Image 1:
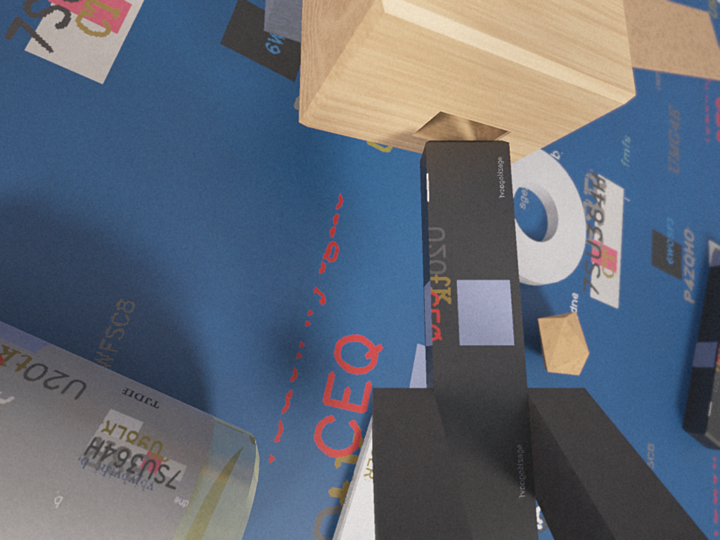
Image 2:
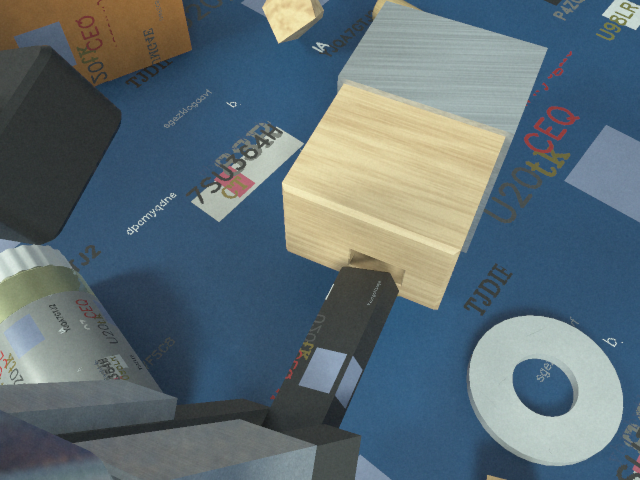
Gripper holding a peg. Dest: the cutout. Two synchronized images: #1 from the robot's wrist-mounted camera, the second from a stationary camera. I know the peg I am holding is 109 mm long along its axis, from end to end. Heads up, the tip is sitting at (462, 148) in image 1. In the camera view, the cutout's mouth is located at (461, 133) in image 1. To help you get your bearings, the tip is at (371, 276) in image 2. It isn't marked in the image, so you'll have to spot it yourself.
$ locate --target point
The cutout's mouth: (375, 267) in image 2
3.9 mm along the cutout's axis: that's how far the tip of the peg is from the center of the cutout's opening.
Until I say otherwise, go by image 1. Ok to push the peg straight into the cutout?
Not yet. Turn the peg 25° clockwise, as seen from its tail end. Then guide it straight in.

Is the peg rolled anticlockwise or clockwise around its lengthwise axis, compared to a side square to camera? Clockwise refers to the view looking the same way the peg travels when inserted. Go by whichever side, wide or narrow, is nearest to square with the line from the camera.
clockwise
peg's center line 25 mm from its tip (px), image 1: (467, 246)
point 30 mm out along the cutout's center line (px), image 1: (467, 250)
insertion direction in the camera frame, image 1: [0.00, -0.98, 0.19]
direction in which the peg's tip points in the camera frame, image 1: [0.00, -0.98, 0.19]
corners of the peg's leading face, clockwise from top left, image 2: (347, 266), (389, 272), (396, 285), (354, 279)
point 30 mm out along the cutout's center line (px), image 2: (342, 337)
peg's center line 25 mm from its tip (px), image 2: (343, 334)
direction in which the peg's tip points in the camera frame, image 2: [0.42, -0.76, 0.49]
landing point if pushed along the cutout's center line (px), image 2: (375, 267)
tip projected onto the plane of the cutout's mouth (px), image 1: (461, 133)
